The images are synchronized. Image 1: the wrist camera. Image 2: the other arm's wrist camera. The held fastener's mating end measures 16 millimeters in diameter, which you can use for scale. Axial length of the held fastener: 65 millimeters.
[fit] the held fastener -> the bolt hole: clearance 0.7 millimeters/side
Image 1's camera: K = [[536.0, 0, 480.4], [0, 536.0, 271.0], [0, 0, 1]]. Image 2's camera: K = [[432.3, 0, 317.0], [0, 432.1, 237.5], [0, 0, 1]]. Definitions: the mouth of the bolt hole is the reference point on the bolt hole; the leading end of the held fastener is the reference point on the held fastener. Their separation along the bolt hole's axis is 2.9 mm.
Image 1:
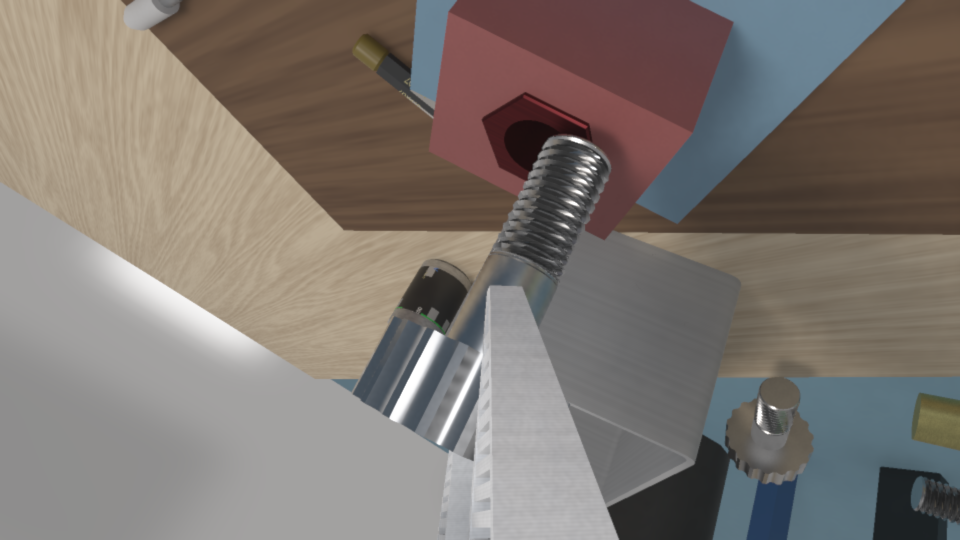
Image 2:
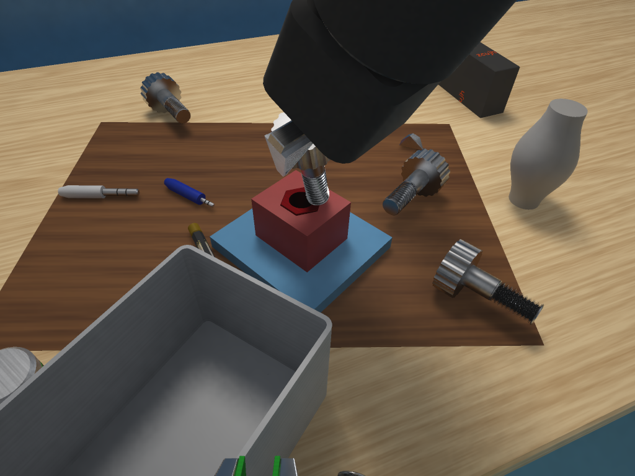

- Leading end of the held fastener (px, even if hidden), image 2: (318, 197)
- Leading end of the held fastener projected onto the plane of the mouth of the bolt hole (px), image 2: (318, 200)
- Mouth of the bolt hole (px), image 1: (538, 149)
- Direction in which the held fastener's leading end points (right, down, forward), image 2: [0.12, 0.54, 0.83]
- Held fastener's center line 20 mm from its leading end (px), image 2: (314, 178)

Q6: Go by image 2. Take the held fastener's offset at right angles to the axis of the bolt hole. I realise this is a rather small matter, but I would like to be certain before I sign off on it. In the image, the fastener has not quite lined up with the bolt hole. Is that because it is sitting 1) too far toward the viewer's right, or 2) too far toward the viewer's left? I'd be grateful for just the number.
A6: 1

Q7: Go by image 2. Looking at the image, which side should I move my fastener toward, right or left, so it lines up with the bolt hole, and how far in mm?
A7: Left, 12 mm

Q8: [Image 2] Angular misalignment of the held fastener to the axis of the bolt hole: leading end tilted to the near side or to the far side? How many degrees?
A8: 11 deg to the far side

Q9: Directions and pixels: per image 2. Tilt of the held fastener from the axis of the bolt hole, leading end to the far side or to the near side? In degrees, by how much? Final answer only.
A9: 11 deg to the far side
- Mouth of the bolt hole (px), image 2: (301, 199)

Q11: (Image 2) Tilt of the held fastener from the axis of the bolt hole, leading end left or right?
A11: Right

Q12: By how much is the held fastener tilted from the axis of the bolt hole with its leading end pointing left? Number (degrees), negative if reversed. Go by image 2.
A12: -8
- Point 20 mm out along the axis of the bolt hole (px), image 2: (301, 177)
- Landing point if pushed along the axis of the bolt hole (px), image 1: (583, 146)
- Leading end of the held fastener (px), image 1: (578, 155)
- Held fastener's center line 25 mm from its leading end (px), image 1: (530, 255)

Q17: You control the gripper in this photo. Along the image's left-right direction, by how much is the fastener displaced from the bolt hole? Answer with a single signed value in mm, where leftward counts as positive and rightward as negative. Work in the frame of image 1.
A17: -9 mm

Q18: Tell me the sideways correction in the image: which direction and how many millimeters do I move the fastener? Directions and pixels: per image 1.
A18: Left, 9 mm

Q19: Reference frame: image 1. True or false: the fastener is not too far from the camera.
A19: True

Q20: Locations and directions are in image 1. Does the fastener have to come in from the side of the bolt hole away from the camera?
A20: No
